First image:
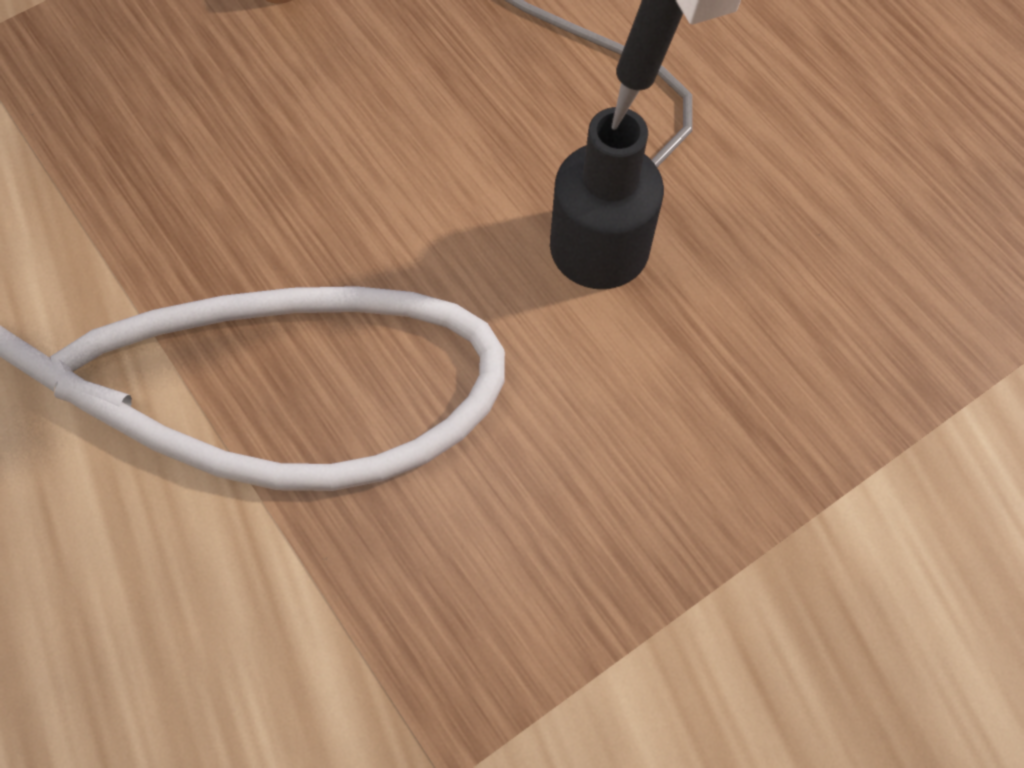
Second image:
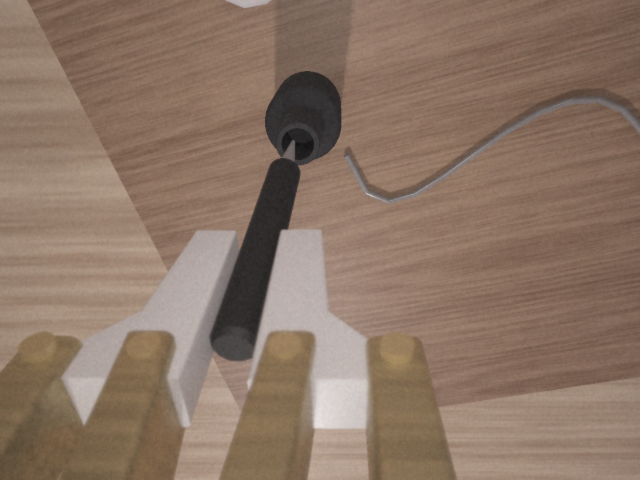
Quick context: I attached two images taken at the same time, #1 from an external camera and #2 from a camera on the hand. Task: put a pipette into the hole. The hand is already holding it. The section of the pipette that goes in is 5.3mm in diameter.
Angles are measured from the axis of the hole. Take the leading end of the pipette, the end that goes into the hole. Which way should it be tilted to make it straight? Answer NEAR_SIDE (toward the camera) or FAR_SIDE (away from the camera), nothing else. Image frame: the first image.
FAR_SIDE

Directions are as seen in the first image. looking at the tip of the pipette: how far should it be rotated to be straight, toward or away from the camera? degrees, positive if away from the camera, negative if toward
+2°
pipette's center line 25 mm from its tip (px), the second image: (281, 182)
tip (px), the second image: (293, 141)
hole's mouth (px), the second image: (297, 144)
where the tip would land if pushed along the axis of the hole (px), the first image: (612, 136)
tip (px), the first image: (614, 127)
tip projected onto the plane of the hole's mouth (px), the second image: (294, 138)
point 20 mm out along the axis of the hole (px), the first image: (627, 76)
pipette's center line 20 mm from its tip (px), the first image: (636, 72)
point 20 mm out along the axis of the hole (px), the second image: (292, 166)
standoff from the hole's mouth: 3.4 mm
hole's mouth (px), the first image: (618, 130)

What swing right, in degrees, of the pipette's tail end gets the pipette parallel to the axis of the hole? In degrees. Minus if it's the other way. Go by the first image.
-8

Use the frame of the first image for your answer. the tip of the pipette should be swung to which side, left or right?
right

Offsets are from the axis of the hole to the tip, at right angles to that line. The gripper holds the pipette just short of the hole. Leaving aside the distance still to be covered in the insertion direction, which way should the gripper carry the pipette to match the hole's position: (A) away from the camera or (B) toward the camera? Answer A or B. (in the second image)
A

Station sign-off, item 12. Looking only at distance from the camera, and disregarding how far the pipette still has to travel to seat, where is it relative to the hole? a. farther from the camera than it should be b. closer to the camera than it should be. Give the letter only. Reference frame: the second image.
b
